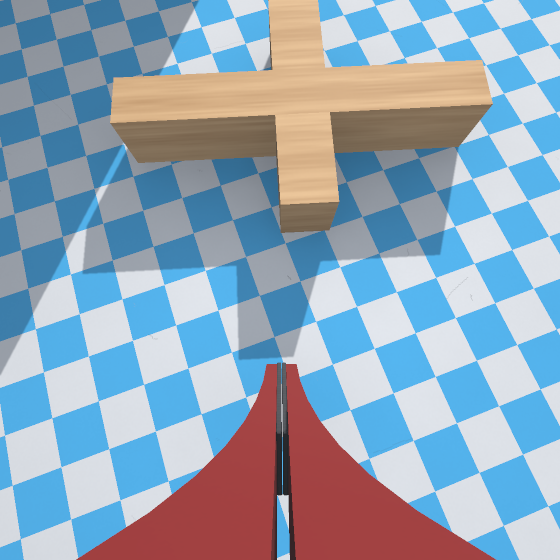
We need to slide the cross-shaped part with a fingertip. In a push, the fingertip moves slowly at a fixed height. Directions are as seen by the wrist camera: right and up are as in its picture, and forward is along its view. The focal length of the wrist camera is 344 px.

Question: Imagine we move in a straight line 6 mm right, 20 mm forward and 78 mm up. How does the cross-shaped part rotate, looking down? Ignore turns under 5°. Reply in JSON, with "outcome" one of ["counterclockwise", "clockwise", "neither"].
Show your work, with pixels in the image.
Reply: The push goes from [281, 387] to [296, 153].
In the image, it goes mostly up.
The center of mass is at [298, 114].
The push's line passes through the center of mass.
Pushing up, through the center of mass, slides it with almost no turn.
Answer: {"outcome": "neither"}
